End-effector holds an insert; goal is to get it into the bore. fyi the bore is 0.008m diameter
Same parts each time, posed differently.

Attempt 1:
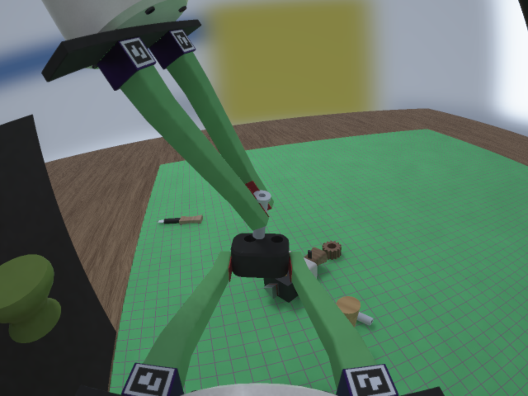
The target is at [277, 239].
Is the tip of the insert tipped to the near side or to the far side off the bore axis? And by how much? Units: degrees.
far side, 10 degrees
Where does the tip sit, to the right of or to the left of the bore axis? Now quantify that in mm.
left, 12.0 mm
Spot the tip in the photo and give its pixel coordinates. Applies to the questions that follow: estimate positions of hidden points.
[258, 235]
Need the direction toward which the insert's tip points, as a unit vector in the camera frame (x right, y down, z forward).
[-0.08, 0.82, 0.57]

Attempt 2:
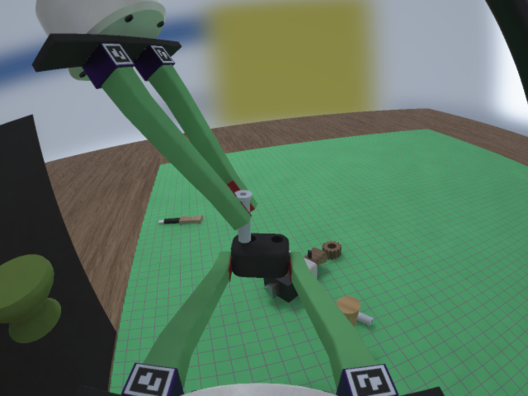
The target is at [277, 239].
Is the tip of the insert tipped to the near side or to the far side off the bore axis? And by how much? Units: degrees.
far side, 2 degrees
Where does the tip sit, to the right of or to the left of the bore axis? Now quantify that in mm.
left, 20.8 mm
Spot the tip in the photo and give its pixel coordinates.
[244, 239]
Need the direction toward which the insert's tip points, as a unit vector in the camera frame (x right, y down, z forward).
[0.00, 0.89, 0.45]

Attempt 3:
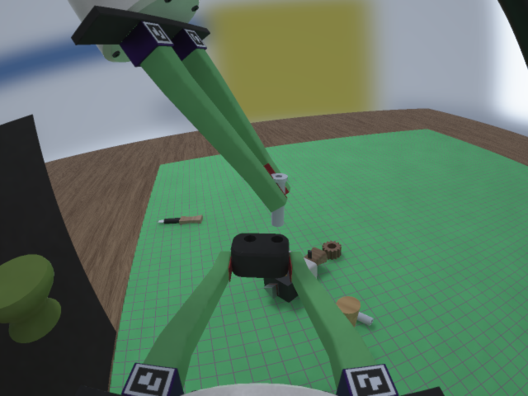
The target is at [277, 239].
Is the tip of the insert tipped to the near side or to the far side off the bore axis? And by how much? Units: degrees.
0 degrees
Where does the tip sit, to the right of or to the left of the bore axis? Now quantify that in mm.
0.0 mm
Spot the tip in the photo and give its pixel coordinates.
[277, 223]
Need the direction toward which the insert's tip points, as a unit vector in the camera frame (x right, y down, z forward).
[0.00, 0.91, 0.42]

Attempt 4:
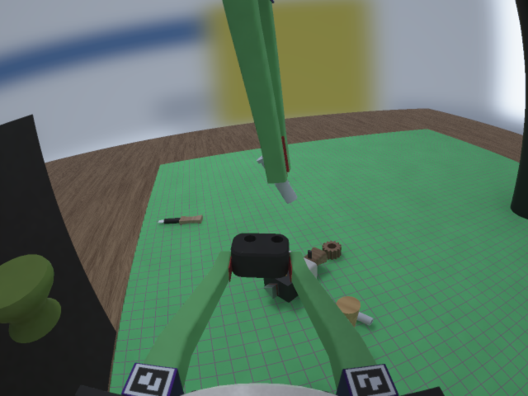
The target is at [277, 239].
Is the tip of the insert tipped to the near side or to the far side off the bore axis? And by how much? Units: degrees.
near side, 4 degrees
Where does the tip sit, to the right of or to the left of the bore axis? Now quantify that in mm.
right, 8.4 mm
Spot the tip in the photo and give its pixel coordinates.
[291, 199]
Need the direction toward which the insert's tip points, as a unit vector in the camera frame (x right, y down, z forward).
[0.53, 0.81, 0.26]

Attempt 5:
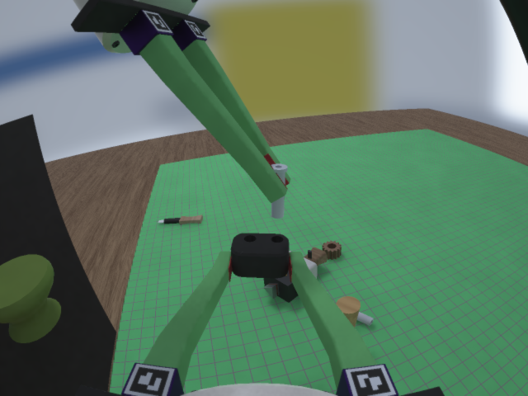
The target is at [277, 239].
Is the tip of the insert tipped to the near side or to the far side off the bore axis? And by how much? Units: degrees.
0 degrees
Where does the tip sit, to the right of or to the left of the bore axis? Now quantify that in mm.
left, 0.1 mm
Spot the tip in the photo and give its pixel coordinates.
[277, 215]
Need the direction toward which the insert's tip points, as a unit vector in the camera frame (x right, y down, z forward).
[0.00, 0.91, 0.42]

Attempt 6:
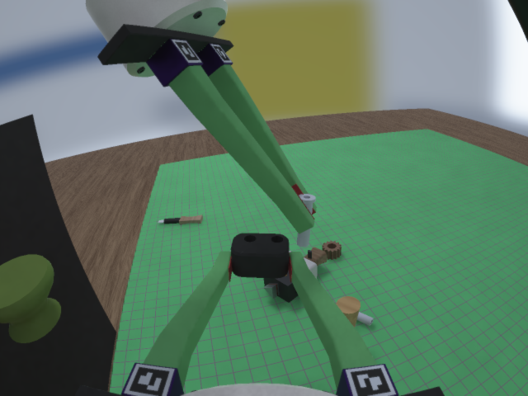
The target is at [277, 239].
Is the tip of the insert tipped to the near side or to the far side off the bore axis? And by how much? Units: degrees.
near side, 3 degrees
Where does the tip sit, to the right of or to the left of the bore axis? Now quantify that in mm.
right, 16.7 mm
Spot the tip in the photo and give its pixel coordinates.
[302, 243]
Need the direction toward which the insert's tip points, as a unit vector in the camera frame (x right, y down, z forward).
[-0.02, 0.93, 0.37]
